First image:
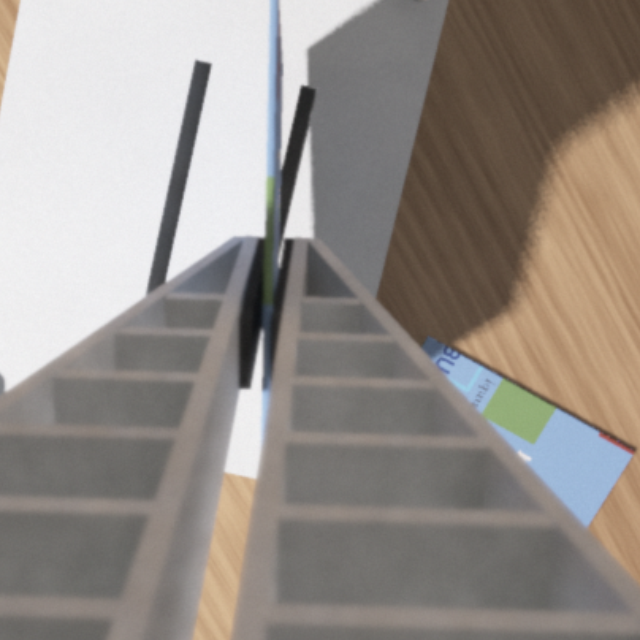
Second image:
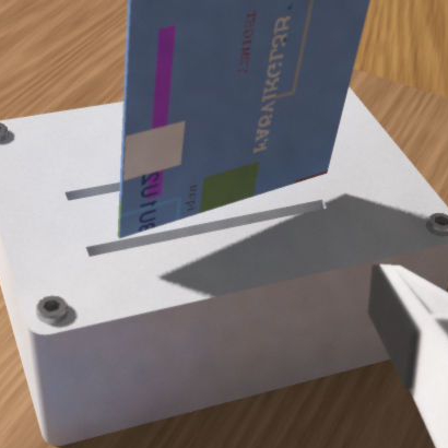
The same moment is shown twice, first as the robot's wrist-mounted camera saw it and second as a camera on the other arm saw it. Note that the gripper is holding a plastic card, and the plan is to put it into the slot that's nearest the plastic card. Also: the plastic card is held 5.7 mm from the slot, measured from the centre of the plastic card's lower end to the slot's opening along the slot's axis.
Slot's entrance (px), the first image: (274, 240)
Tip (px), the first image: (277, 223)
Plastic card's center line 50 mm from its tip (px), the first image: (273, 247)
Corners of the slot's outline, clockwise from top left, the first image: (300, 84), (318, 88), (249, 389), (232, 385)
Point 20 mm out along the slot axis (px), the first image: (271, 256)
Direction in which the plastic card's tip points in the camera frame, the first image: [-0.04, -0.11, 0.99]
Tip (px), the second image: (228, 203)
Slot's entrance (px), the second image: (211, 226)
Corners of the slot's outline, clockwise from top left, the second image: (85, 247), (322, 199), (328, 207), (89, 256)
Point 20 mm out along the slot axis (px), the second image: (216, 154)
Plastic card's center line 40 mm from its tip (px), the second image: (254, 37)
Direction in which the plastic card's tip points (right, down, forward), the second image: [-0.11, 0.71, 0.70]
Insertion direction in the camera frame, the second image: [-0.06, 0.69, 0.72]
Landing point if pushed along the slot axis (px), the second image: (226, 223)
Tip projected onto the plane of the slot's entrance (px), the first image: (278, 219)

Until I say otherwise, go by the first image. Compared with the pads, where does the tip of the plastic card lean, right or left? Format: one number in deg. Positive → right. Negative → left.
-2

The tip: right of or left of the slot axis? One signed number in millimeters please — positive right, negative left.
0.7

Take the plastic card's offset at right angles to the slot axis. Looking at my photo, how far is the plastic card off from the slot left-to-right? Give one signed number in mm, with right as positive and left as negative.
+0.7 mm

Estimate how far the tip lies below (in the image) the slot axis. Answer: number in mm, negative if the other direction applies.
-3.7

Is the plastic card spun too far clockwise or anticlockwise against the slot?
anticlockwise

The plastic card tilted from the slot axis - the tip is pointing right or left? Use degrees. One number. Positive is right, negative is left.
-1

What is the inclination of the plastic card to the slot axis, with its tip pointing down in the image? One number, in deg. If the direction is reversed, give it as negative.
3

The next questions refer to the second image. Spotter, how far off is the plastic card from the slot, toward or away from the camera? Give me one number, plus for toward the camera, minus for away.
-1.7 mm

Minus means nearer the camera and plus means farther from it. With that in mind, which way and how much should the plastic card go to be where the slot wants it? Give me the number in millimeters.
-1.7 mm
